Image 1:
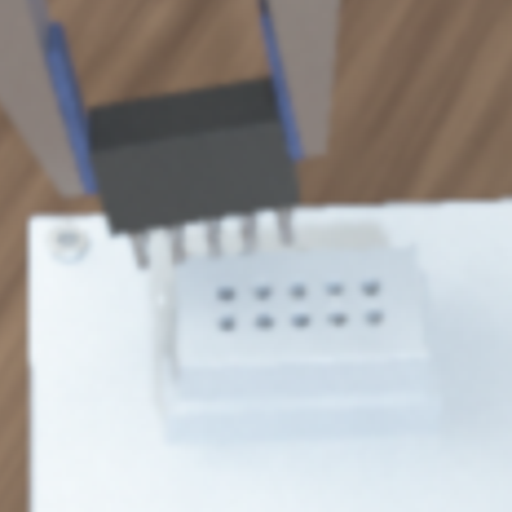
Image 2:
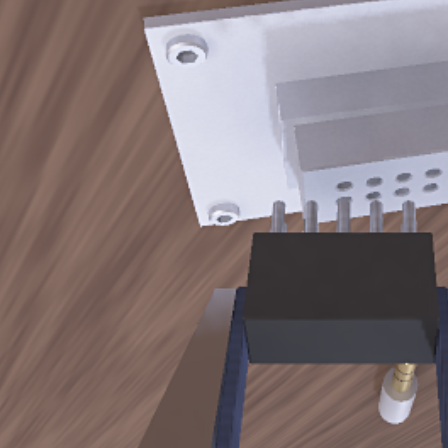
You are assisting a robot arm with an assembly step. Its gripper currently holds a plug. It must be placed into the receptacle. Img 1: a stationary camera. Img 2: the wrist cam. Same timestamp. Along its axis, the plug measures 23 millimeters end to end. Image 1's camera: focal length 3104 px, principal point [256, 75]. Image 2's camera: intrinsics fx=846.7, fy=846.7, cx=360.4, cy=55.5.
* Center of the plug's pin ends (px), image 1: [215, 242]
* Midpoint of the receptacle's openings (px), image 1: [299, 303]
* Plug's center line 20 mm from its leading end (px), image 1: [187, 129]
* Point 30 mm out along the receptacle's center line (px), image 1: [303, 168]
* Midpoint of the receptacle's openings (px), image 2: [402, 185]
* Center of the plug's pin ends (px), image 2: [344, 215]
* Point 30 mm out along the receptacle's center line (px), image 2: [443, 360]
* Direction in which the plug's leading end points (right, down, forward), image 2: [0.00, -0.62, 0.78]
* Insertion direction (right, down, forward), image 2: [-0.18, -0.78, 0.60]
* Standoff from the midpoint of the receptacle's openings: 0.0069 m
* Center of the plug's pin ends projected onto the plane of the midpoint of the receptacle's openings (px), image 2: [337, 177]
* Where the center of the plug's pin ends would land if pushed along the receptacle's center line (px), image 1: [215, 272]
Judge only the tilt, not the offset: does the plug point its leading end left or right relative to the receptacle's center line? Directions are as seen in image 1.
Right
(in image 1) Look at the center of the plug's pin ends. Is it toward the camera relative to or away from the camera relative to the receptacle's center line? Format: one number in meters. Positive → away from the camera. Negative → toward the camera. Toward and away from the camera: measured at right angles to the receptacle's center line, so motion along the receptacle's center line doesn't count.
0.0052
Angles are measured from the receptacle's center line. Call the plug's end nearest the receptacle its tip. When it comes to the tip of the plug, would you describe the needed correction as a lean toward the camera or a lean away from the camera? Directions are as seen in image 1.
Away
